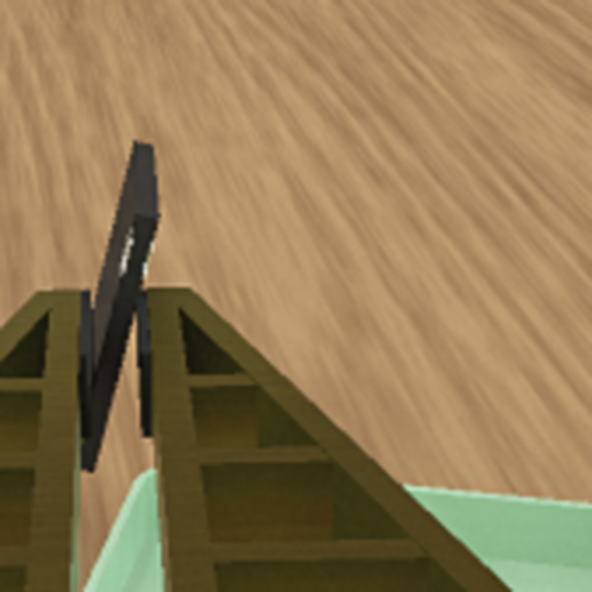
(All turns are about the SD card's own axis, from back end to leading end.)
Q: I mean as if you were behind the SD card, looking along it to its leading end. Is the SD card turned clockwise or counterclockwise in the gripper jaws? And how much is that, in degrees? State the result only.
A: Clockwise, 15°
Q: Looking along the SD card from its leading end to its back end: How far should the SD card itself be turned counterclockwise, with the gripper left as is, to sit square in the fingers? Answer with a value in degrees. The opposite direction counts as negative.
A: -15
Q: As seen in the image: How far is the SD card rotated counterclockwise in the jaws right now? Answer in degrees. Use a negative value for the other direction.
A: -15
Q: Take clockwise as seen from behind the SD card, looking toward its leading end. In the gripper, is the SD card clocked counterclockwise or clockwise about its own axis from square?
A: Clockwise
